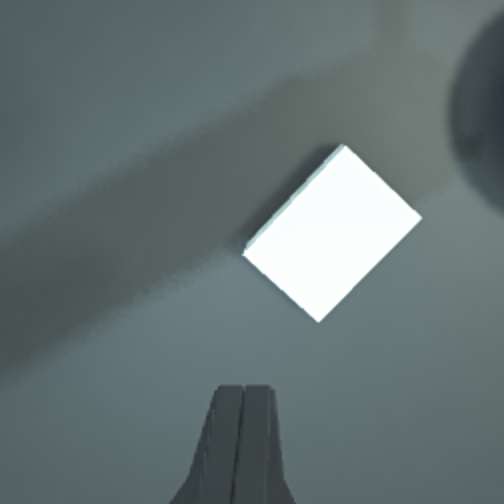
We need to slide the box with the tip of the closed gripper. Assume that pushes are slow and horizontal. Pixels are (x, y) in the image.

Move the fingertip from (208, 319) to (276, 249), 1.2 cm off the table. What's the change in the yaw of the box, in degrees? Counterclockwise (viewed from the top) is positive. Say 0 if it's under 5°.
-13
